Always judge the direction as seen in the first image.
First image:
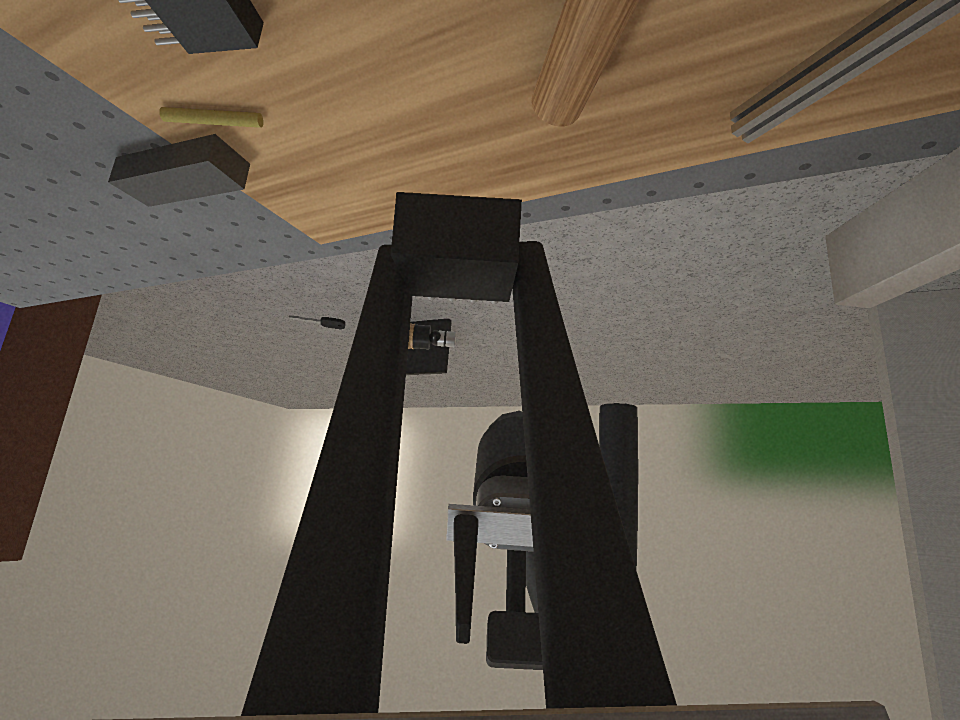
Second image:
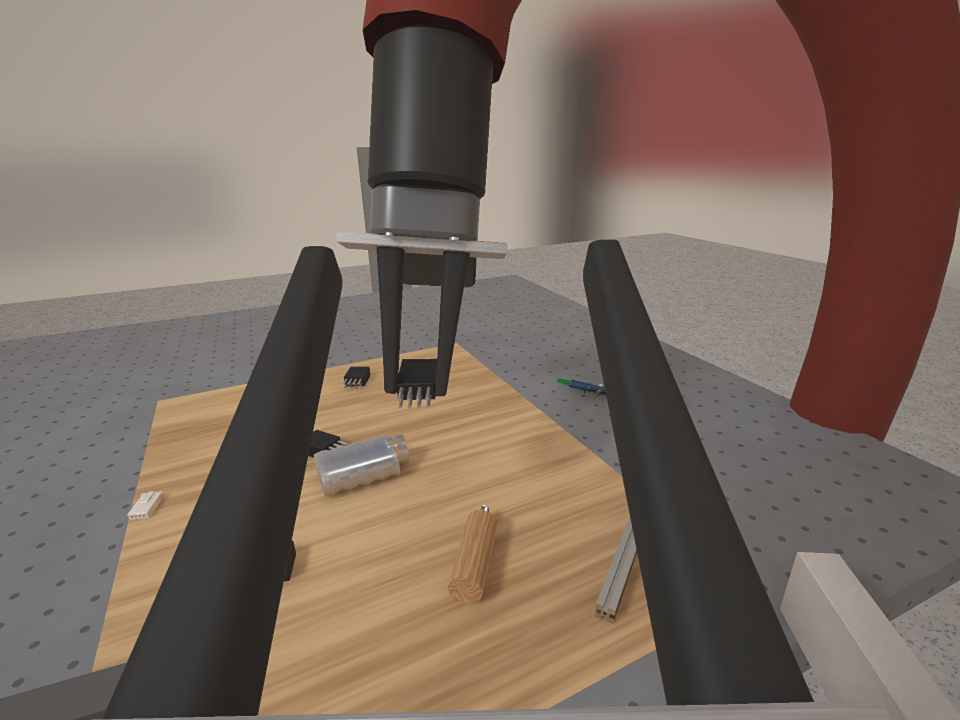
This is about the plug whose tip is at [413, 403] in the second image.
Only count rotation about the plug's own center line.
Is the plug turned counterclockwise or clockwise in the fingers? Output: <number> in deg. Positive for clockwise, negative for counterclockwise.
5
